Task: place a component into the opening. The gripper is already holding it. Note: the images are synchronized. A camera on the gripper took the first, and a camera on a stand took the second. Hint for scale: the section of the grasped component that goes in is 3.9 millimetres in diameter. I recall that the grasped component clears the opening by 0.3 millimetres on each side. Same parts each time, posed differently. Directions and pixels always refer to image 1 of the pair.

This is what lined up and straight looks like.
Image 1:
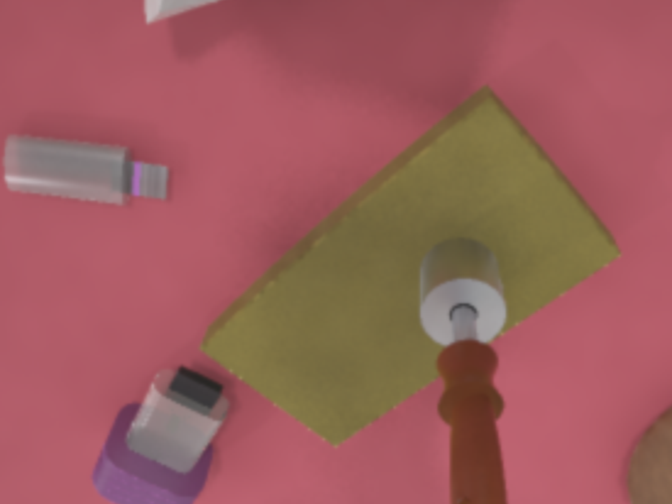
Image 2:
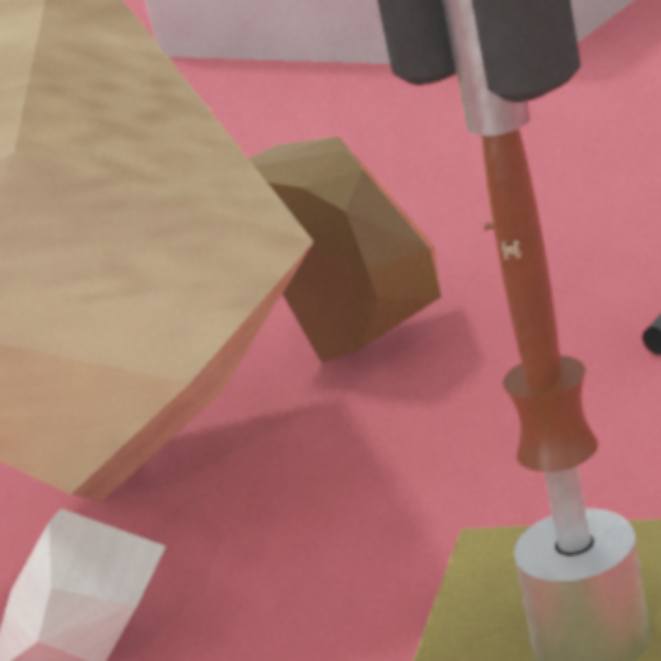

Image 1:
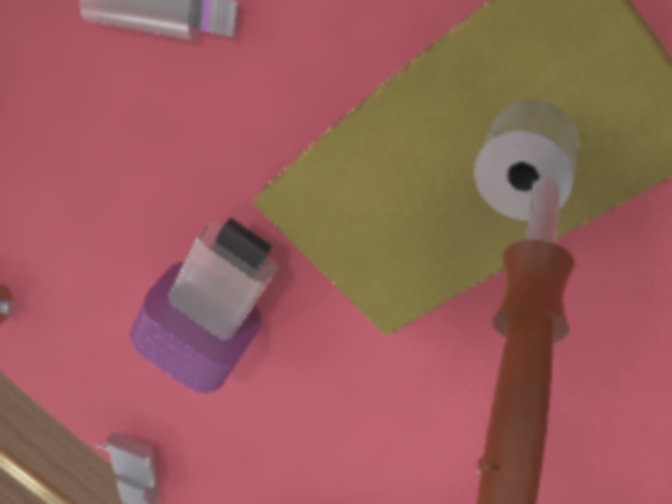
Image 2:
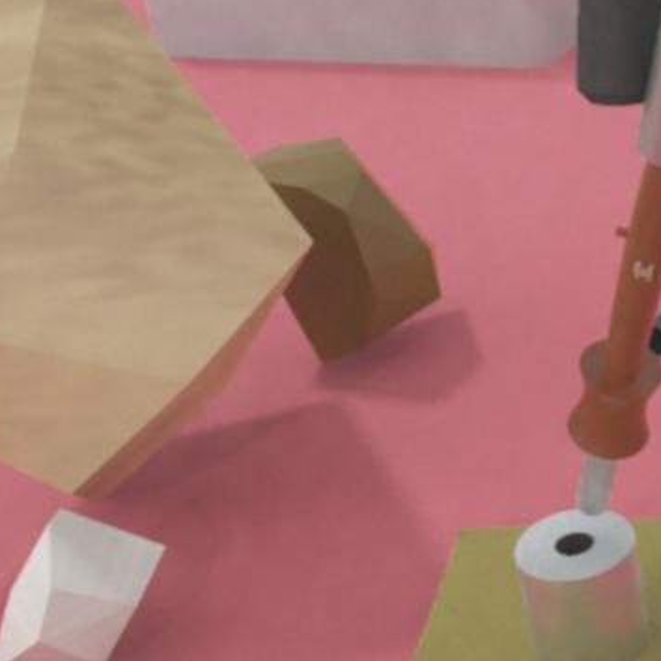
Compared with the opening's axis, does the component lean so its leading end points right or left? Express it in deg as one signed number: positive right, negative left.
-7
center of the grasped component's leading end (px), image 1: [546, 187]

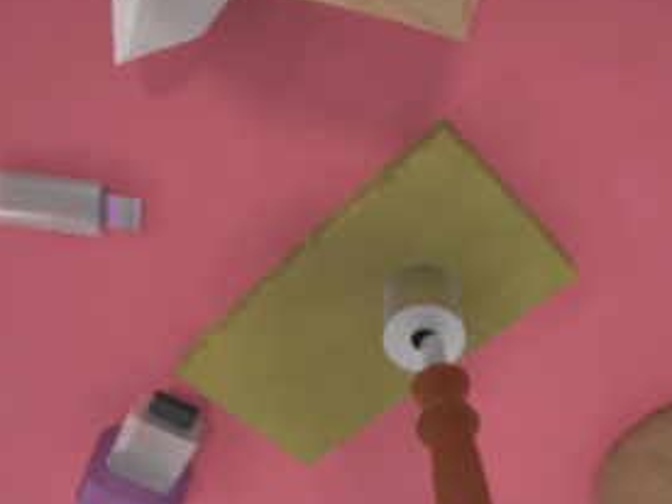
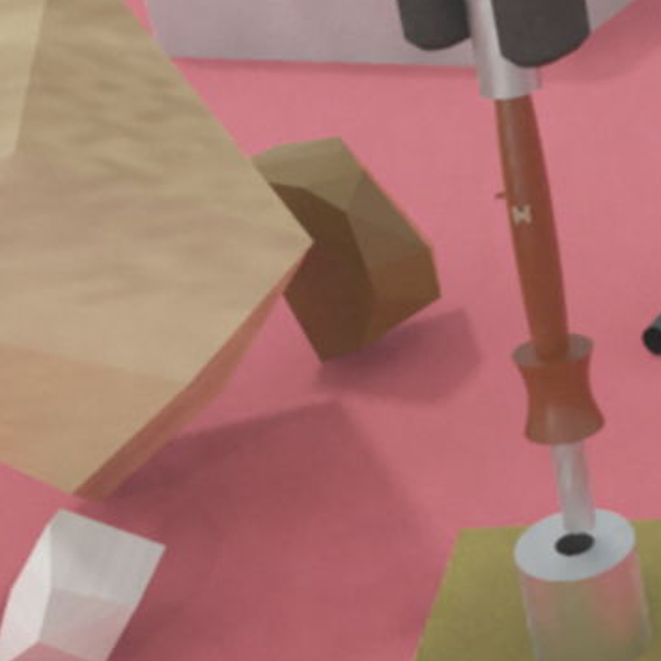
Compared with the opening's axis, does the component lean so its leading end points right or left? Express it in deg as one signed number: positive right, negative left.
-4
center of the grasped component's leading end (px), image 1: [432, 344]

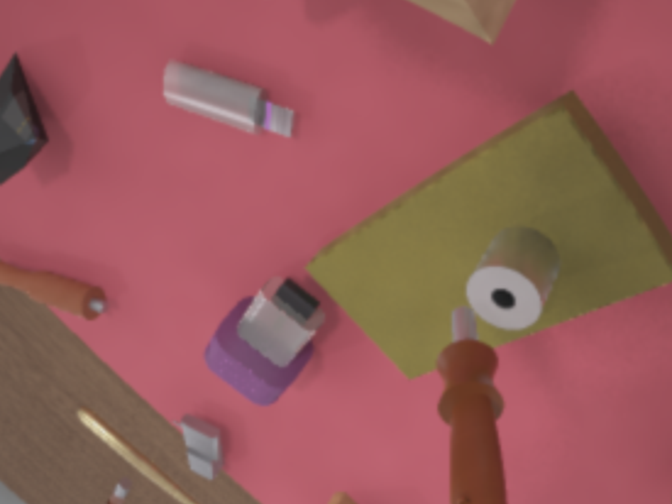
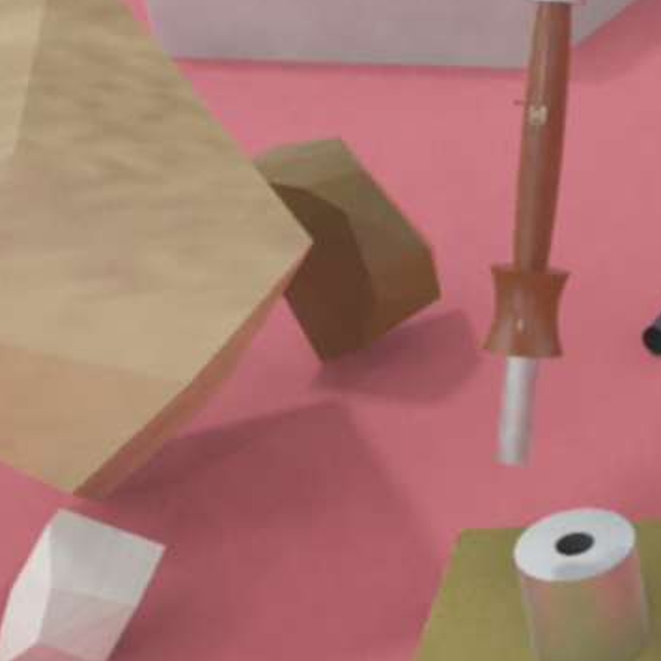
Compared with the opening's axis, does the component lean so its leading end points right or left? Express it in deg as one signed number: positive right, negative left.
-20
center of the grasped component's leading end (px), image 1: [463, 315]
